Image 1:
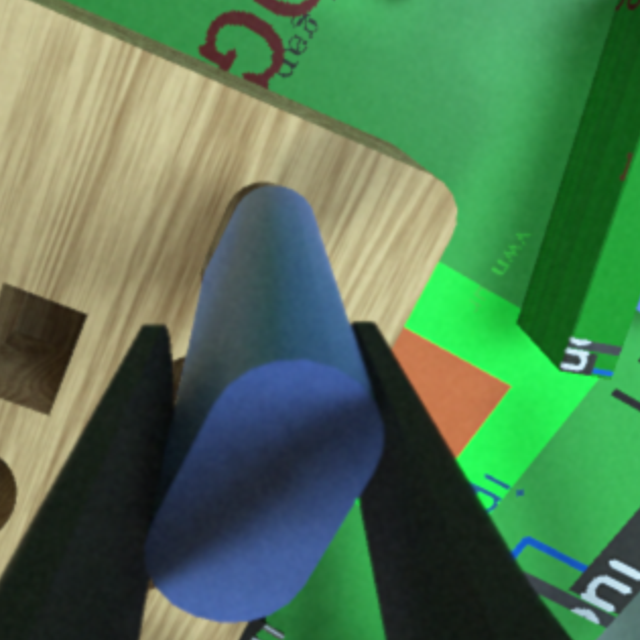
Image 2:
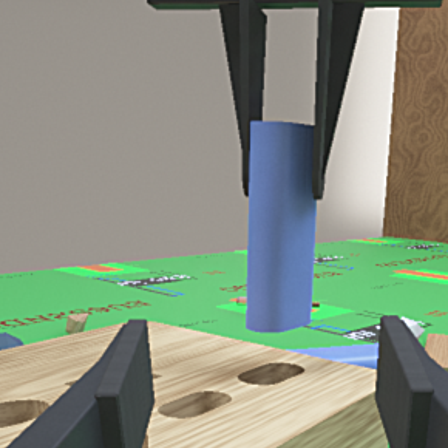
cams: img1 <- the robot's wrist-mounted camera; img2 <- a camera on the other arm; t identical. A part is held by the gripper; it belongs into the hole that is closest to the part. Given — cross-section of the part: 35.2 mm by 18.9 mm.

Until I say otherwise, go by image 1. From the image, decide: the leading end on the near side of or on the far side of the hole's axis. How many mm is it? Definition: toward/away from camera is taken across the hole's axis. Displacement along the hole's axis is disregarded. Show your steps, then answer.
Image 1: leading end at (258, 257), hole at (251, 248)
Image 2: leading end at (279, 324), hole at (271, 373)
Let g be the gap along the axis, d the offset away from image 1's camera, and s the offset to the right in image 1
s ≈ 1.5 mm
In image 1 it looks 1.9 mm out along the axis: 0.3 g + 0.95 d - 0.01 s = 1.9
In image 2 it looks 21.4 mm out along the axis: 0.95 g - 0.3 d - 0.06 s = 21.4
Solving: g = 21.1 mm, d = -4.7 mm
So: 4.7 mm to the near side

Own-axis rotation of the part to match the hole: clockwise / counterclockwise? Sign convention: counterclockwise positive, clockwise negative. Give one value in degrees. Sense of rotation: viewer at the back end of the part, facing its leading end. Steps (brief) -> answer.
Across its leading end, its midline runs from (220, 240) to (295, 274)
Matched to the hole, that would run from (219, 242) to (295, 272)
So it's rolled about 3° clockwise
So: 3

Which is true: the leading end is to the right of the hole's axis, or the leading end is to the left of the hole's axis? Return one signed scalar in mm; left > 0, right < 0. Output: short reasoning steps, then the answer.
Leading end at (258, 257), hole at (251, 248)
Gap along the axis ≈ 21.1 mm
Pushed straight in, it lands at (257, 231)
Its miss has a component of 5.8 px right
Scale that way ≈ 3.86 px/mm
Offset = 5.8 / 3.86 = 1.5 mm
So: -1.5

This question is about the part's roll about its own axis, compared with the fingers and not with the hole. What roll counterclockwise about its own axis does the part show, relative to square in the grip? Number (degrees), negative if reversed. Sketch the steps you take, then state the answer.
Across its leading end, its midline runs from (220, 240) to (295, 274)
Square in the fingers, that would run from (216, 258) to (299, 257)
So it's rolled about 26° clockwise
So: -26
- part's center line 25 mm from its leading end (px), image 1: (258, 298)
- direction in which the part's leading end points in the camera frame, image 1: [-0.01, -0.29, 0.96]
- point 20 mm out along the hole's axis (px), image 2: (273, 329)
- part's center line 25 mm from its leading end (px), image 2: (281, 268)
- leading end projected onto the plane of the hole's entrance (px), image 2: (277, 370)
